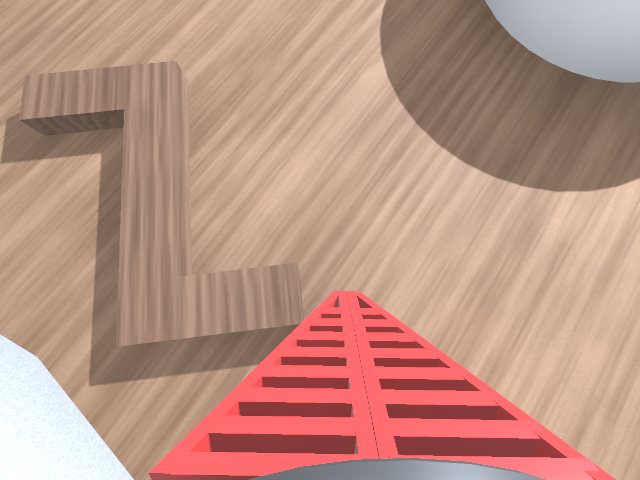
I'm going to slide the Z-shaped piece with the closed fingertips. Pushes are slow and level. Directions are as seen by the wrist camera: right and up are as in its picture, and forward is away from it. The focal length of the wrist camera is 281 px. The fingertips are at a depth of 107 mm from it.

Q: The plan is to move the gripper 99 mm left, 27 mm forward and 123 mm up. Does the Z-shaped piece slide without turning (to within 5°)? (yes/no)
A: no
